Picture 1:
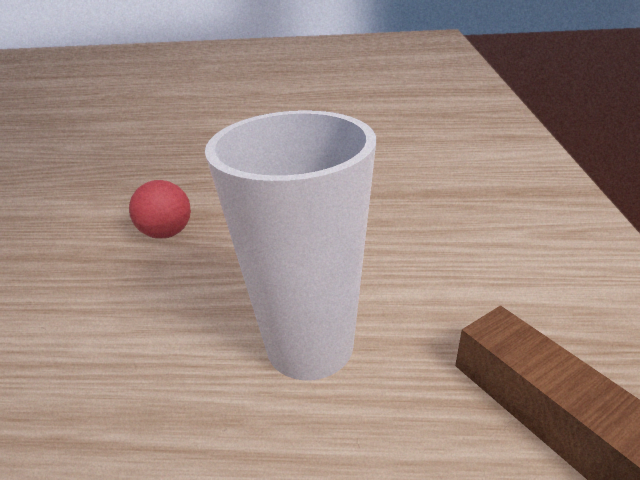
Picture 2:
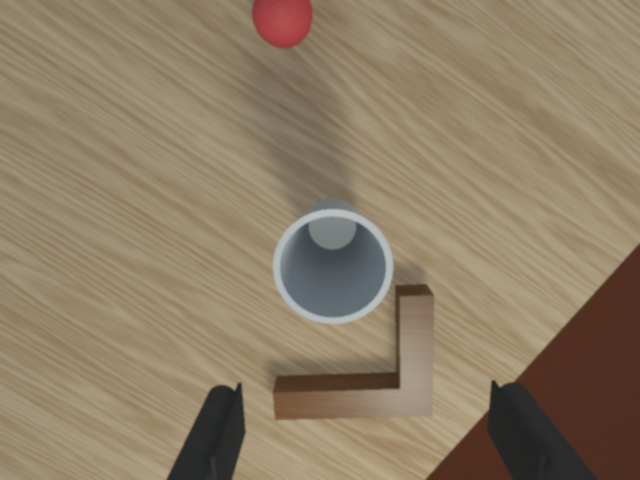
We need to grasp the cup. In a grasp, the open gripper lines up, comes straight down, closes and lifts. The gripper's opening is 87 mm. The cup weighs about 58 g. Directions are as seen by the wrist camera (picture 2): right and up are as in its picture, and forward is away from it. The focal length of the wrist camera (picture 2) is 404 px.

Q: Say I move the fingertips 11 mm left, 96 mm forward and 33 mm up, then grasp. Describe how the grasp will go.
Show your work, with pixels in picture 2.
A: Open fingertips: (255, 285) and (401, 283)
Their height above the table: 81 mm
Way in: clear.
The fingers overlap it by 28 mm from their tips.
Width at the pads: 57 mm
Once gripped, the pads press on it about 20° from head-on.
Weight: about 58 g
Center of mass: (332, 242), 20 mm horizontally from the middle of where it's gripped
The pads can hold that.
Answer: It's held firmly, and lifts cleanly.
